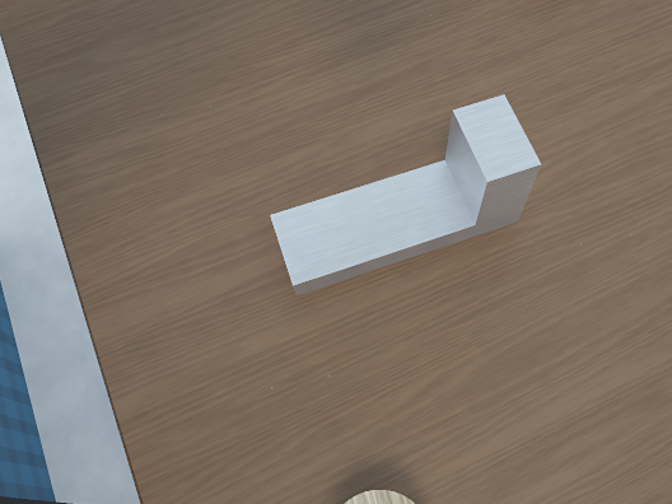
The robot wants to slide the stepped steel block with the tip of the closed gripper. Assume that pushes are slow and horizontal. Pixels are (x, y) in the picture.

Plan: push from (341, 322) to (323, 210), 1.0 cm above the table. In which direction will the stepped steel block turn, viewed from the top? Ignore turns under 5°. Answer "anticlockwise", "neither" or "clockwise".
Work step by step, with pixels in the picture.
In the picture, it goes mostly up.
The center of mass is at (431, 197). Projected to the push's height, it's at (430, 206).
The push's line passes left of the center of mass.
Pushing up, left of the center of mass, turns it clockwise.
Answer: clockwise
